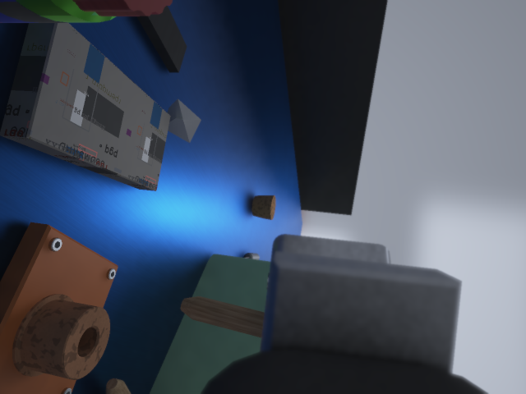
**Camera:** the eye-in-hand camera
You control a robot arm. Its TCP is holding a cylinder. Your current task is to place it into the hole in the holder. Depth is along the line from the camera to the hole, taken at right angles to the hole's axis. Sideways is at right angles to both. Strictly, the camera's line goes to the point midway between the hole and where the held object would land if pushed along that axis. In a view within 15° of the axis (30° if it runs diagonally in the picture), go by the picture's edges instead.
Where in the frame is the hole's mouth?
(89, 342)

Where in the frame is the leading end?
(183, 304)

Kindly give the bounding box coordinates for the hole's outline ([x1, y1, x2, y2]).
[79, 327, 98, 357]

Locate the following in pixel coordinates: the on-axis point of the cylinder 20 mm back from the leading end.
(226, 315)

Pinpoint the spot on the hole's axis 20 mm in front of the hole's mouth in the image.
(138, 352)

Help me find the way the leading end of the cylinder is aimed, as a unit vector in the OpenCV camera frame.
[-0.96, -0.17, 0.21]

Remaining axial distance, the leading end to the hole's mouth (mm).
22 mm

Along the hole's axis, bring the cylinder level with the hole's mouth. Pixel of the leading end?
(138, 296)

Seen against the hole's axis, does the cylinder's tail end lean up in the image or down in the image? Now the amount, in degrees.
down, 4°

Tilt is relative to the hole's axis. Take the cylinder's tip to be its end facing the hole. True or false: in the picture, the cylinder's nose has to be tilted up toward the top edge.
False

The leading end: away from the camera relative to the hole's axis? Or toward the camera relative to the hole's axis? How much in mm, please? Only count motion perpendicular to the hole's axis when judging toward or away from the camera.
away, 25 mm
